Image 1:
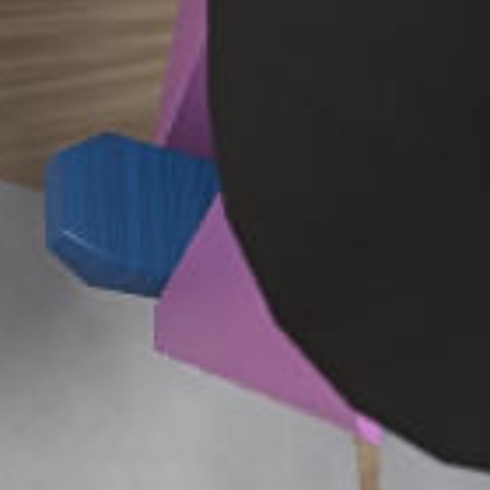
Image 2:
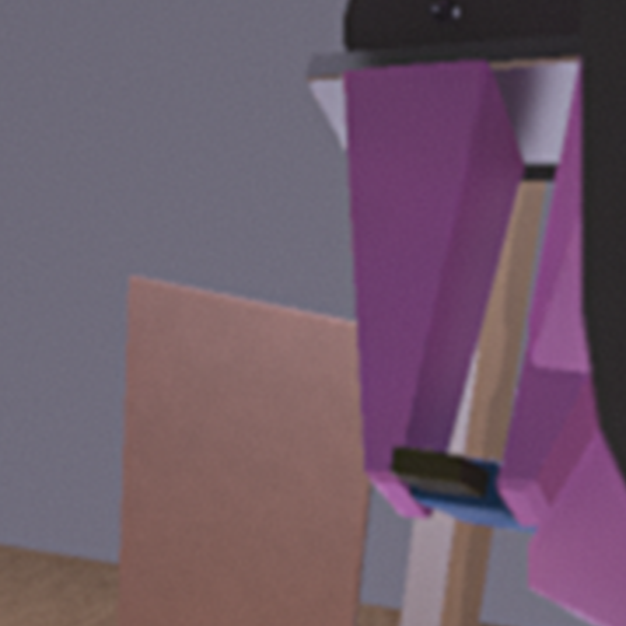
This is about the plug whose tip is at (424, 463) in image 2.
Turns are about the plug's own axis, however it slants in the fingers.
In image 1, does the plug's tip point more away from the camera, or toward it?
away
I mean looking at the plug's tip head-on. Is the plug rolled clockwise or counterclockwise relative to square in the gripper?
clockwise
